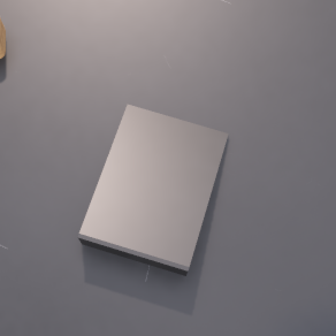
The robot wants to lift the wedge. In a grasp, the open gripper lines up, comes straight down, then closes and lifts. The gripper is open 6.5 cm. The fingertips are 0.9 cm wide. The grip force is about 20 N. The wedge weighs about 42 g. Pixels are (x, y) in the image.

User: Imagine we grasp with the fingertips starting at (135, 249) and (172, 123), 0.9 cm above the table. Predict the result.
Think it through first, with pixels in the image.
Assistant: Way in: a finger hits the wedge at (142, 253).
Answer: A finger hits the wedge on the way in.
